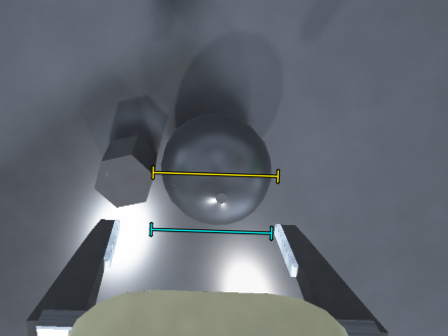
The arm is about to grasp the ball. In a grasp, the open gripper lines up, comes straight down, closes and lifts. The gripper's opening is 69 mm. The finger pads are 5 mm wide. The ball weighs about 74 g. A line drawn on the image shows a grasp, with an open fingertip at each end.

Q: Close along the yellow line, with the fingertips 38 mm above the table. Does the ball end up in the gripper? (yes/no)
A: yes
